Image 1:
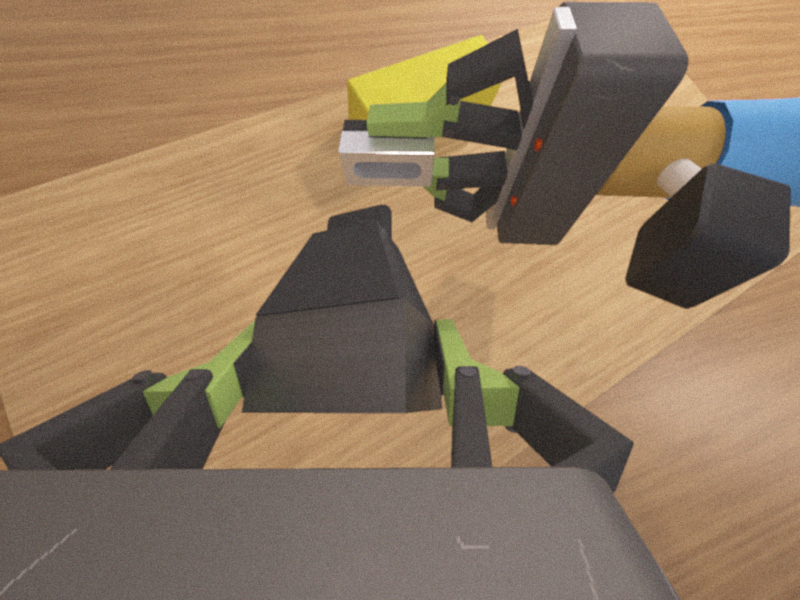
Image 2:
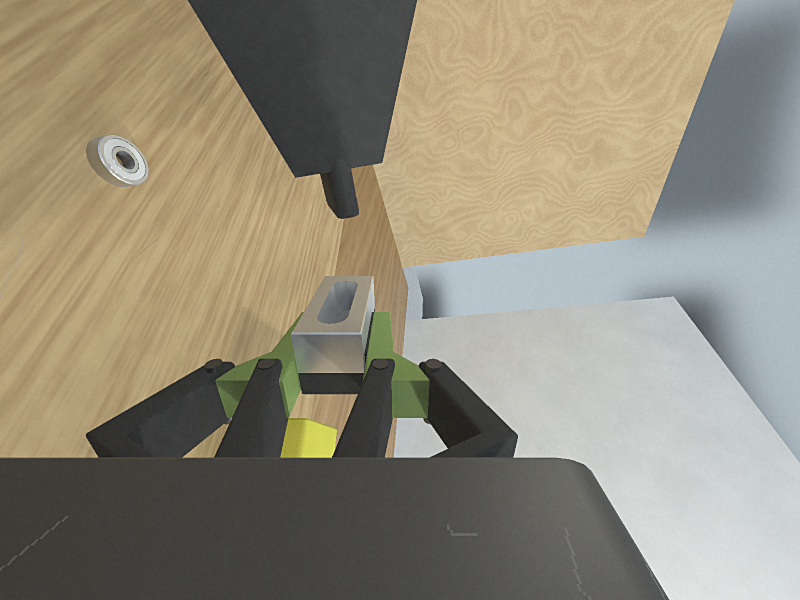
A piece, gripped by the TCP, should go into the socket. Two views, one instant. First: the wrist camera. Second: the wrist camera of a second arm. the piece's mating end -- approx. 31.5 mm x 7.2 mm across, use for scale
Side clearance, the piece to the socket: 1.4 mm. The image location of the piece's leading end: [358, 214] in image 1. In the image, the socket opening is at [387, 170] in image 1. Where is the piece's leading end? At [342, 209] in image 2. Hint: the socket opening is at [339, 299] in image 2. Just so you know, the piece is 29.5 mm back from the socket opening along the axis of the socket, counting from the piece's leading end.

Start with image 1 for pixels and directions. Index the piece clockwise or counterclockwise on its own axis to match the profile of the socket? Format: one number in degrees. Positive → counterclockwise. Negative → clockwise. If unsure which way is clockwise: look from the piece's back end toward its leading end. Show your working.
Across its leading end, its midline runs from [330, 220] to [388, 207]
Matched to the socket, that would run from [326, 215] to [391, 213]
So it's rolled about 19° counterclockwise
=> -19
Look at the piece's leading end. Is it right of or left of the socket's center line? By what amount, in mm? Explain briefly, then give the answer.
Leading end at [358, 214], socket at [387, 170]
Gap along the axis ≈ 29.5 mm
Pushed straight in, it lands at [364, 167]
Its miss has a component of 22.6 px left
Scale that way ≈ 2.03 px/mm
Offset = 22.6 / 2.03 = 11.1 mm
=> 11.1 mm left
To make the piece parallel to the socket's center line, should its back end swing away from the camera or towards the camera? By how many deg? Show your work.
Leading end at [358, 214]
50 mm back along its center line: [354, 321]
If it were straight, that would be at [345, 316]
The difference has a component of 5.3 px away from the camera
At about 0.93 px/mm, that's 5.3 / 0.93 = 5.7 mm
Its back end leans asin(5.7 / 50) = 7° that way, so its leading end points towards the camera
=> 7° towards
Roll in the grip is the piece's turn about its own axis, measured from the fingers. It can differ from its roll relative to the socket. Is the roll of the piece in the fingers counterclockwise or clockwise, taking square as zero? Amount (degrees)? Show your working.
Across its leading end, its midline runs from [330, 220] to [388, 207]
Square in the fingers, that would run from [326, 215] to [391, 213]
So it's rolled about 19° counterclockwise
=> 19° counterclockwise
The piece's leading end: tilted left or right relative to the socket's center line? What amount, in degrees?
4° left
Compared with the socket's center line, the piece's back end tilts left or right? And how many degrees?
4° right
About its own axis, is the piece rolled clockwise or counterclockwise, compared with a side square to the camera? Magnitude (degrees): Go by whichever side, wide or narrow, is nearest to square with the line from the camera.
29° counterclockwise
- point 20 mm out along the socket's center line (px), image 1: [384, 201]
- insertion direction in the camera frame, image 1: [0.04, -0.90, 0.43]
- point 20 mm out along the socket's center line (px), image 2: [334, 244]
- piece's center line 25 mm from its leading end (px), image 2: [324, 127]
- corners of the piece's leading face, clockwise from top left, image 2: [326, 204], [344, 200], [360, 215], [339, 219]
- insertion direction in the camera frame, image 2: [0.00, 0.90, 0.44]
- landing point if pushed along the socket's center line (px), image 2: [348, 286]
